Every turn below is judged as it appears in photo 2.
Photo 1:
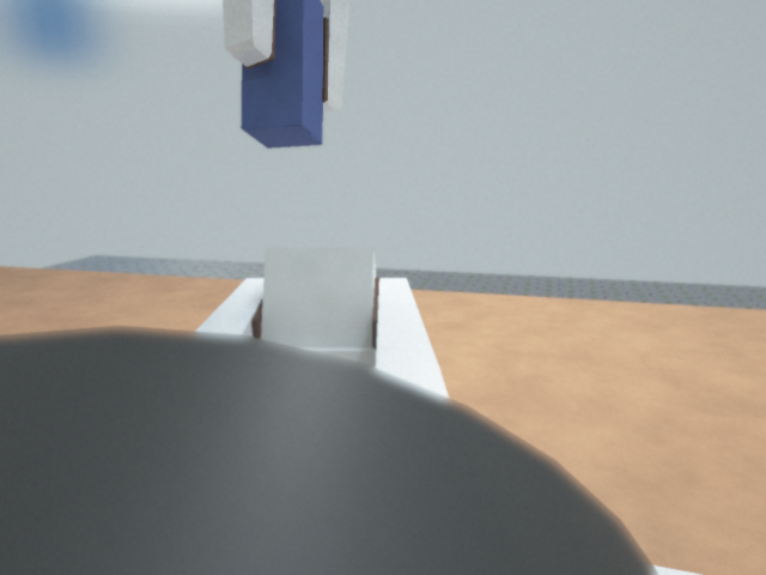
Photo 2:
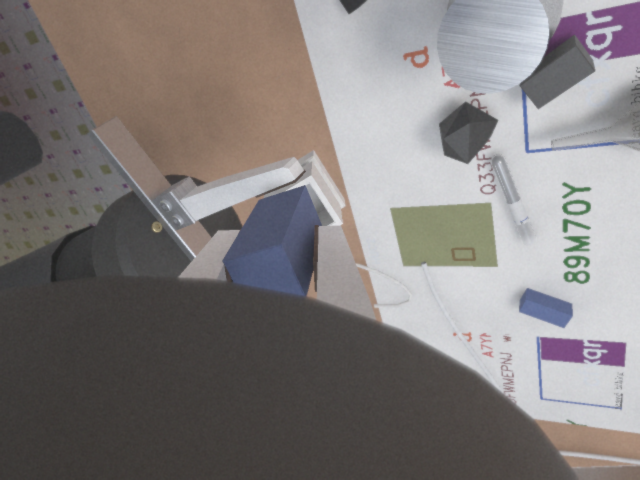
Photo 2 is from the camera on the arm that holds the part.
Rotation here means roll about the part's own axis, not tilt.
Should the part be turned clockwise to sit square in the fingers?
Yes
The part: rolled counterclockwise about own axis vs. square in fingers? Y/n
Yes
